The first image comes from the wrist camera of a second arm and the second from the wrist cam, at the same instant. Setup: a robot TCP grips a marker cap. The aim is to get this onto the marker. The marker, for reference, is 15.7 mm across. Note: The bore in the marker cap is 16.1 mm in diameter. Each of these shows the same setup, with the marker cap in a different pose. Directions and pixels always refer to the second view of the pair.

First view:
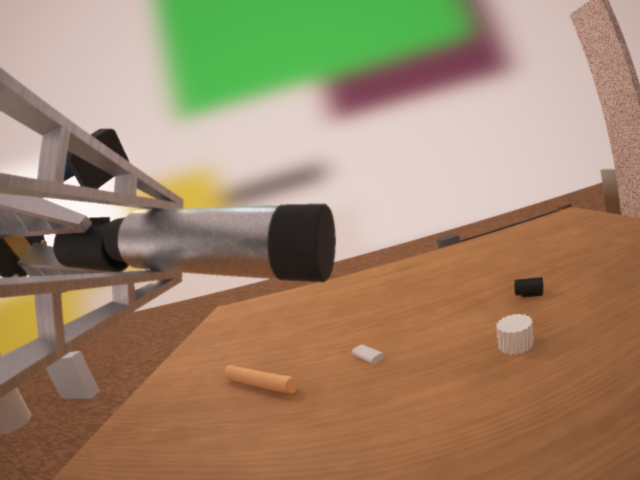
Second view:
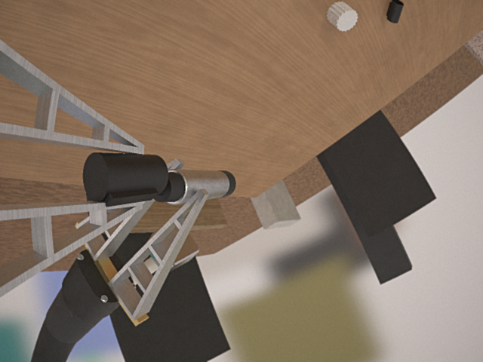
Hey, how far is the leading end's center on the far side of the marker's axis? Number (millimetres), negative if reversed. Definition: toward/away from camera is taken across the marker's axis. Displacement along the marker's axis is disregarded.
-2.6
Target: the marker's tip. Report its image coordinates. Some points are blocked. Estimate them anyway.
x=151, y=188
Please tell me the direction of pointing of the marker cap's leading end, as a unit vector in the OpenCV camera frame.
[0.42, -0.03, 0.91]

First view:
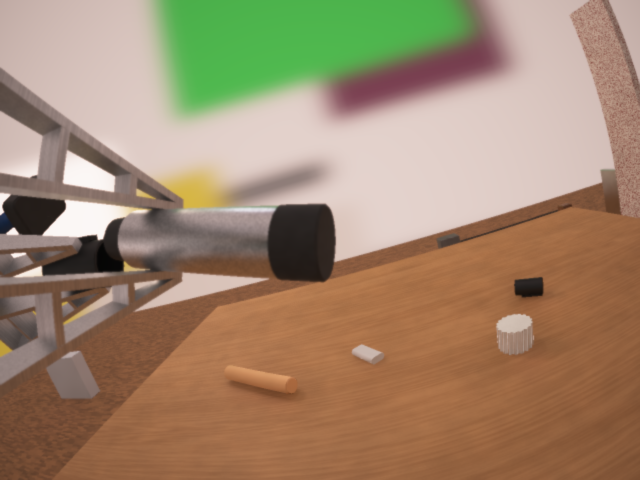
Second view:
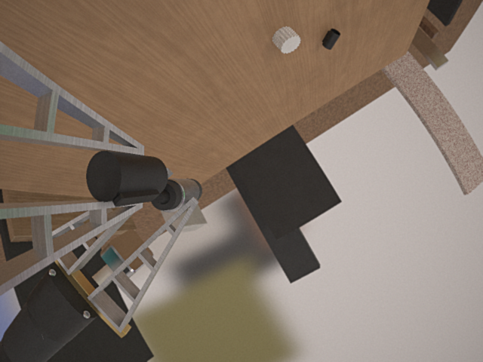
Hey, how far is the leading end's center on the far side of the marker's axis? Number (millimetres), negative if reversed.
+1.1
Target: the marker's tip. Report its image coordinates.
x=158, y=197
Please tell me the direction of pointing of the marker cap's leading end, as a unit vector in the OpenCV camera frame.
[0.23, 0.00, 0.97]

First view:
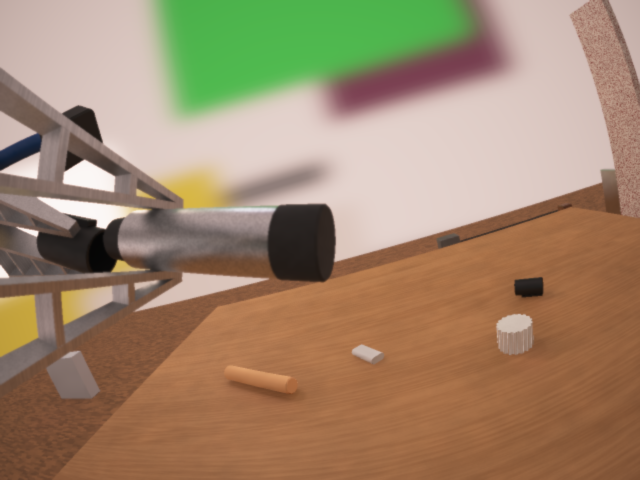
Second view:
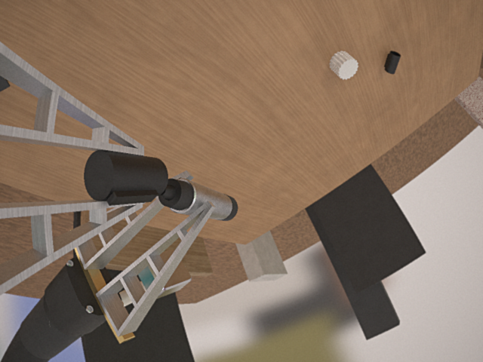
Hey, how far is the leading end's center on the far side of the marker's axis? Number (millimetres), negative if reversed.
+3.6
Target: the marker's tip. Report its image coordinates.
x=161, y=190
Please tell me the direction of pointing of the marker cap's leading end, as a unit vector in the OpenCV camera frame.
[0.34, 0.02, 0.94]
